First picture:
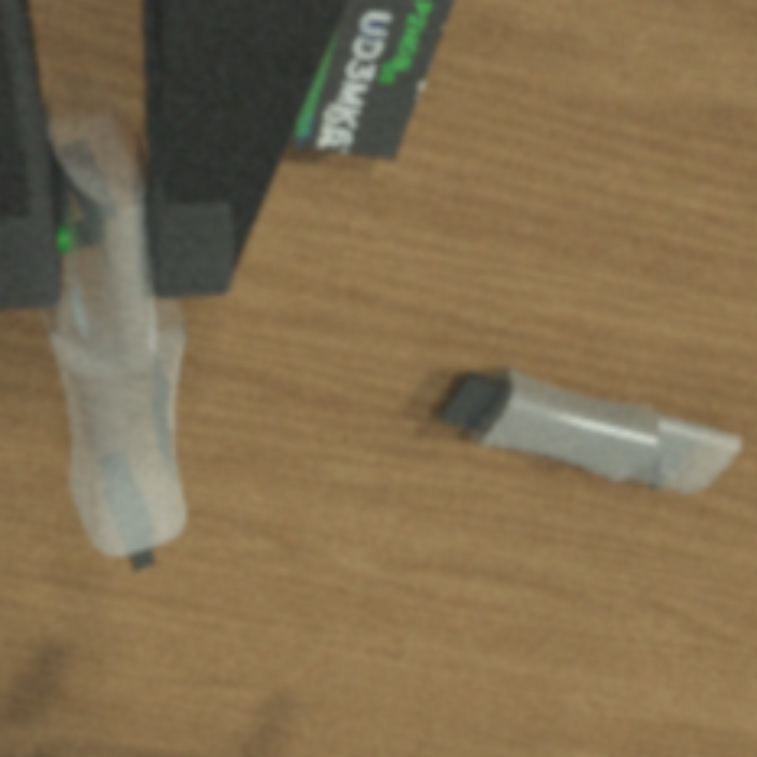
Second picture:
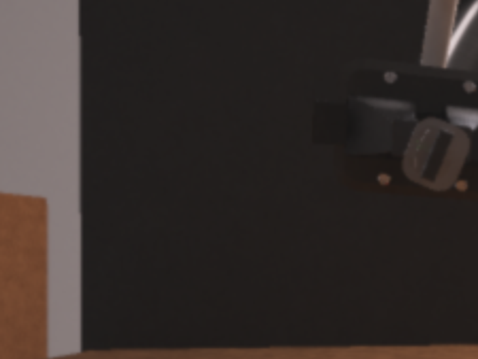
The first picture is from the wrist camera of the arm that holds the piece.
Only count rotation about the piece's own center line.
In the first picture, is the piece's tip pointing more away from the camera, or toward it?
Away
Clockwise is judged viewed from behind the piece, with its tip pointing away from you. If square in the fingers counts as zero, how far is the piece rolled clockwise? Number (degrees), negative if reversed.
-18
